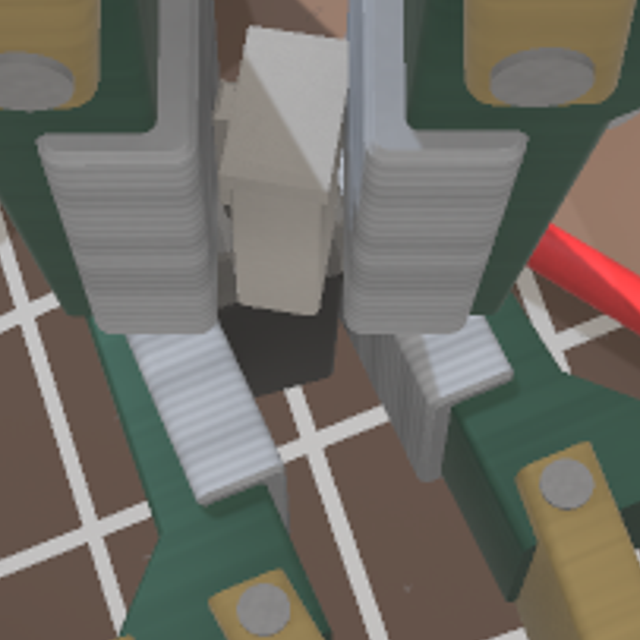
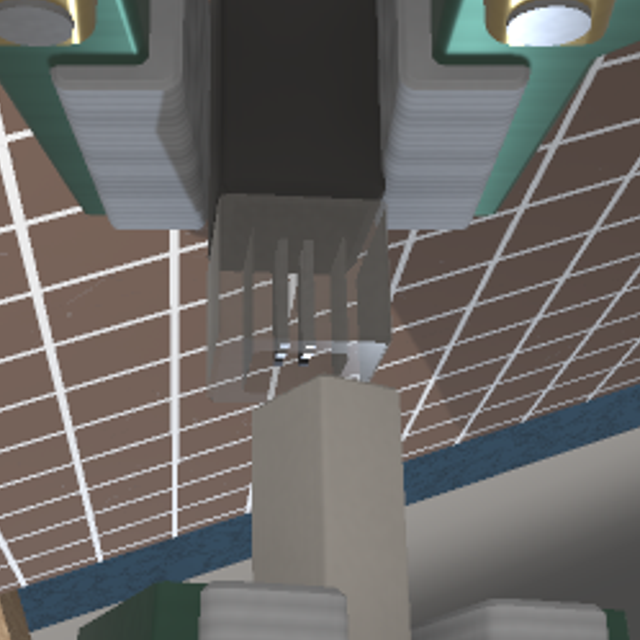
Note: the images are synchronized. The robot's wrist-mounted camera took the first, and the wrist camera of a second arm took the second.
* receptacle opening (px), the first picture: [254, 161]
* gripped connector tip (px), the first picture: [286, 258]
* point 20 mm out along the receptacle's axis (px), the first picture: [250, 41]
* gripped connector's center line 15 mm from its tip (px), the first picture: [287, 178]
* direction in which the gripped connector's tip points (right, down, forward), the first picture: [0.04, 0.22, 0.97]
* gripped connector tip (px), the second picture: [324, 398]
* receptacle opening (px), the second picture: [294, 374]
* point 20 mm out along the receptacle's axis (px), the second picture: [299, 637]
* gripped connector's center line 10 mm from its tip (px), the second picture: [327, 545]
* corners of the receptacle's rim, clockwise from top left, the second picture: [254, 350], [351, 353], [331, 395], [242, 393]
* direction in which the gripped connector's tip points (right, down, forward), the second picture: [-0.02, -0.94, 0.34]
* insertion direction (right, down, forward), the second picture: [-0.02, -0.94, 0.34]
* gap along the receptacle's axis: 5.8 mm
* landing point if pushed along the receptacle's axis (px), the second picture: [322, 318]
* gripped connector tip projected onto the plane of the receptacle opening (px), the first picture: [286, 285]
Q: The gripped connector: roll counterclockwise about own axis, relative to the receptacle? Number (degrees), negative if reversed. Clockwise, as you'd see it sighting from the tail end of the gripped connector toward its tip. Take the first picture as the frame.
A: -26
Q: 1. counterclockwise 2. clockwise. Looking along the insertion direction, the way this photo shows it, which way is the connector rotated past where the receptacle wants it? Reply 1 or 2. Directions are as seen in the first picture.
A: 2
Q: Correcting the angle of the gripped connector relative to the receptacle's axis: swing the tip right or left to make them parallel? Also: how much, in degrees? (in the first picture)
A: 0 degrees
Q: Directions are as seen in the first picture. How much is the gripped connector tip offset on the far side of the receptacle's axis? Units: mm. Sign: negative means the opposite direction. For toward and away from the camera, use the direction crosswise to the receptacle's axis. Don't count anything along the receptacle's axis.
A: -11.1
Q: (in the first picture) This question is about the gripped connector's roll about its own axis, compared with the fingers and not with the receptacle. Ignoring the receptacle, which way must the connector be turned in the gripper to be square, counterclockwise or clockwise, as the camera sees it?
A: It must be turned counterclockwise in the gripper.
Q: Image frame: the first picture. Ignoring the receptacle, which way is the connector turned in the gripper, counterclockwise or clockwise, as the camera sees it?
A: It's turned clockwise in the gripper.
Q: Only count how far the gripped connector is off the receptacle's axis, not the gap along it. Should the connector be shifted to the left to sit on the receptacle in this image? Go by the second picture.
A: Yes
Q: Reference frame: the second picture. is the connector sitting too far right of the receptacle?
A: yes
